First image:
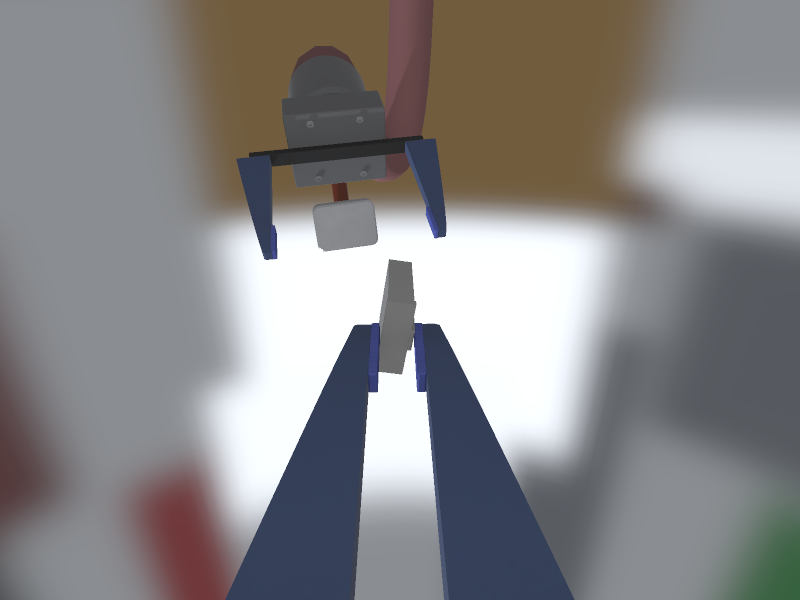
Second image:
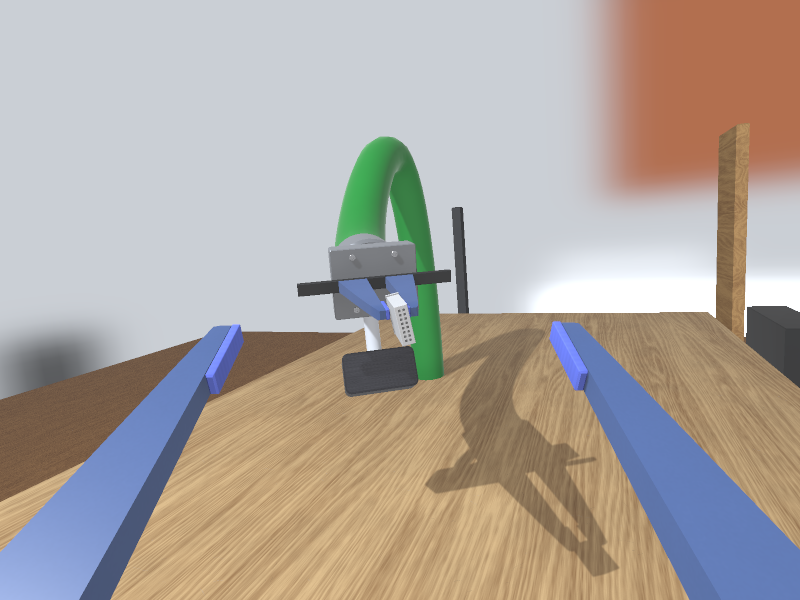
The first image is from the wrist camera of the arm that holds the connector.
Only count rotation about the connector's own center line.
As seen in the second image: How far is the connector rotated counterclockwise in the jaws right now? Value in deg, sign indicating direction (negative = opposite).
9.3

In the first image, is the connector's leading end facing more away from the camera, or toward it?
away

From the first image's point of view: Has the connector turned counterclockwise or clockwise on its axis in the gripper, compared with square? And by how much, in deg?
9.3° clockwise

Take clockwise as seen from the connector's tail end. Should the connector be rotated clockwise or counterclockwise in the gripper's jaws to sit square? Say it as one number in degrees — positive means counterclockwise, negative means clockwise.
9.3
